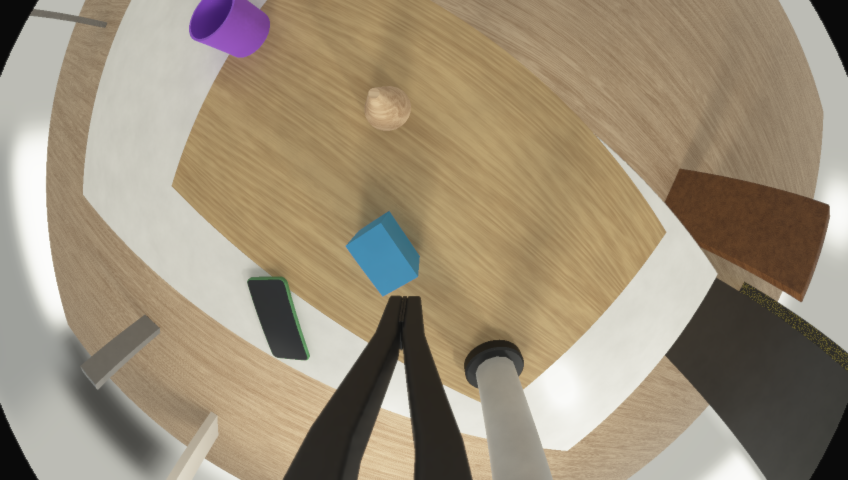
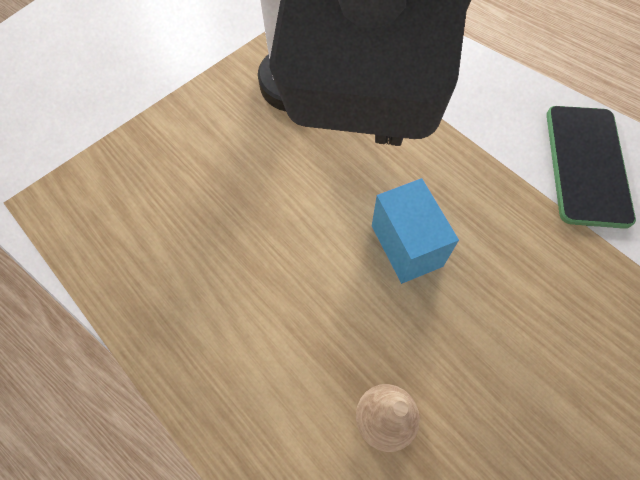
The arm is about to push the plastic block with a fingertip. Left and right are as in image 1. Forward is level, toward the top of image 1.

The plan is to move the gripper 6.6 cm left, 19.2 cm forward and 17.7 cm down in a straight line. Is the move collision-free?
Yes
